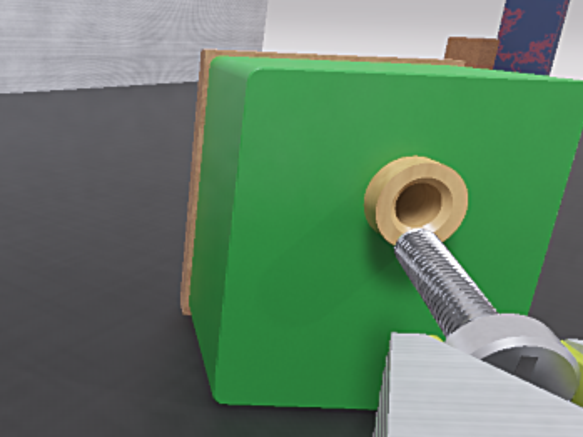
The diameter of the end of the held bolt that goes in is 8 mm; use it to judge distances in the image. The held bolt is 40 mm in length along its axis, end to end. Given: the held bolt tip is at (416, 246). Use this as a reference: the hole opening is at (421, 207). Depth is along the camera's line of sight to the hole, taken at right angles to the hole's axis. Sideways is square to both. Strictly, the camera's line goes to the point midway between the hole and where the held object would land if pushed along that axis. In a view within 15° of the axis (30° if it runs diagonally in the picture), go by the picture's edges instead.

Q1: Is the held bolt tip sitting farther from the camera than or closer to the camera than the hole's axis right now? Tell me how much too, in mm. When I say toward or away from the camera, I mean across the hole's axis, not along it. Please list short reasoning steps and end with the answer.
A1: Tip at (416, 246), hole at (421, 207)
Gap along the axis ≈ 8.5 mm
Pushed straight in, it lands at (395, 231)
Its miss has a component of 4.5 px closer to the camera
Scale that way ≈ 4.62 px/mm
Offset = 4.5 / 4.62 = 1.0 mm
Final answer: Closer, 1.0 mm
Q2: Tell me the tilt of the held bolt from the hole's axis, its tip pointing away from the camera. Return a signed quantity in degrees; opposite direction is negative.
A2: 3
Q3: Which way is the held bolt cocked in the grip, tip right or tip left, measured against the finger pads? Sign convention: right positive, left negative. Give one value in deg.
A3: 7
